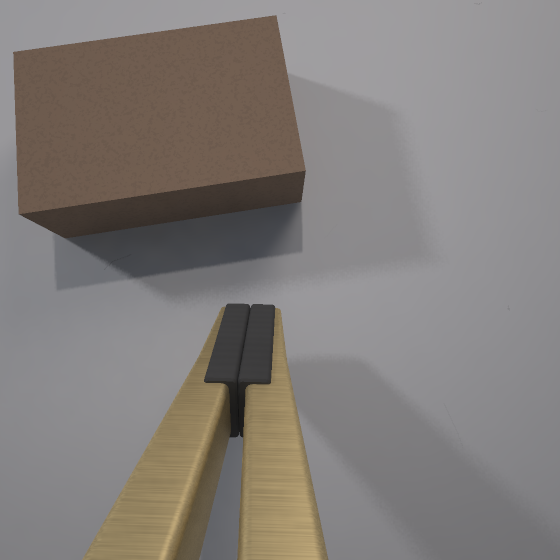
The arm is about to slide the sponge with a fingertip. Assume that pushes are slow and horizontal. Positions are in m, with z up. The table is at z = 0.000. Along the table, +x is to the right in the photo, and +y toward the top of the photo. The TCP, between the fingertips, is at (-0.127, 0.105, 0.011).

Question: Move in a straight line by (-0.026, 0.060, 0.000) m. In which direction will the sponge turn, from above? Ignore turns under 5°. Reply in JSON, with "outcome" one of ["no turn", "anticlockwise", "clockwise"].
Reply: {"outcome": "no turn"}

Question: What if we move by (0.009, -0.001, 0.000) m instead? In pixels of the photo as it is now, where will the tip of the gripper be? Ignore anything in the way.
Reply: (279, 332)
